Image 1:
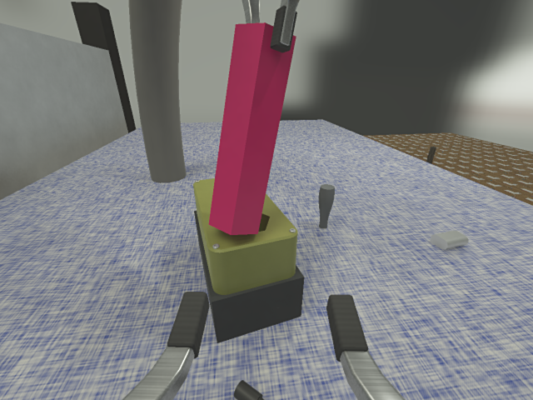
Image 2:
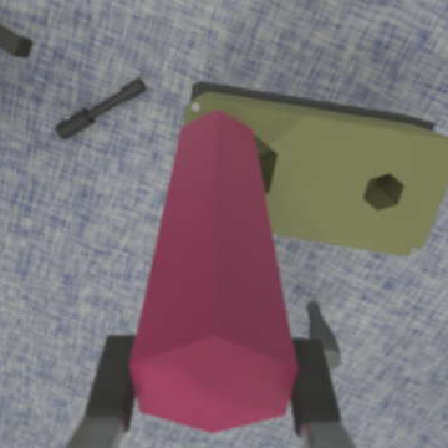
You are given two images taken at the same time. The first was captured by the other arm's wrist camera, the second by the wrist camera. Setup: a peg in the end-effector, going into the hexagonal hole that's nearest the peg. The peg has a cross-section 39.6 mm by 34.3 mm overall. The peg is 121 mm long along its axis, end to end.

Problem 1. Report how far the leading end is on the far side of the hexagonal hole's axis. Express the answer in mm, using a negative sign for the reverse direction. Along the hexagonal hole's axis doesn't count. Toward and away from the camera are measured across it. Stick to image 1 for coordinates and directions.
-14.8
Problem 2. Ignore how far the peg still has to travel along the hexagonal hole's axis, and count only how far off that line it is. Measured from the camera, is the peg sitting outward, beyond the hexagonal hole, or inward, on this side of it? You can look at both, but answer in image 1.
Inward
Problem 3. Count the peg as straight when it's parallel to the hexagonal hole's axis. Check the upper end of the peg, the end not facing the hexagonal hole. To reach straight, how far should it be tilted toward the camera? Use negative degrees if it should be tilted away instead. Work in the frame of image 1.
9°
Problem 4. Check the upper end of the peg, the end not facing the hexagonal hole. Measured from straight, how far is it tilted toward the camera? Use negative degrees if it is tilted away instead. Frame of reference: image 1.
-9°
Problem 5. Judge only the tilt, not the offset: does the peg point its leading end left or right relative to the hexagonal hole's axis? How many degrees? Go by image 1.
12° left
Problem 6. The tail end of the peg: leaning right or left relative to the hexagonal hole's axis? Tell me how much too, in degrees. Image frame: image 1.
12° right
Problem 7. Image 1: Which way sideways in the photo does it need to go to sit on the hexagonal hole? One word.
right
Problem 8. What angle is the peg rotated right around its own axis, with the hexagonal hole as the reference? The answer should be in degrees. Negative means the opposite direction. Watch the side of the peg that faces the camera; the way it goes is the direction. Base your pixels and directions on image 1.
8
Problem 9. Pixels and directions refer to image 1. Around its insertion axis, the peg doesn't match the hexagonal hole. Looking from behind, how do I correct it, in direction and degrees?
Clockwise by 8°
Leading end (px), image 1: (235, 224)
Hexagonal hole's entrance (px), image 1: (245, 221)
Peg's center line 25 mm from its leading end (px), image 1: (241, 191)
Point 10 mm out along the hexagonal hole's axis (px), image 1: (244, 209)
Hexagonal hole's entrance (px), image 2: (238, 168)
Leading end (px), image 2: (216, 147)
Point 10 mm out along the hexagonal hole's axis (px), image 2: (238, 173)
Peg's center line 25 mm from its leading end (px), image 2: (216, 172)
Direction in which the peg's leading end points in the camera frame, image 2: [0.02, -0.56, 0.83]
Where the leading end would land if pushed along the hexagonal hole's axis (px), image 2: (217, 144)
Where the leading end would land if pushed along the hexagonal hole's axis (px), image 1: (236, 232)
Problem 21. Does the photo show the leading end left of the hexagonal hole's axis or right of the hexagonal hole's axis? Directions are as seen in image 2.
Left
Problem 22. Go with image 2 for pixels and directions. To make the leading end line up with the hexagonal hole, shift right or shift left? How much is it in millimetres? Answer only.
11.2 mm right
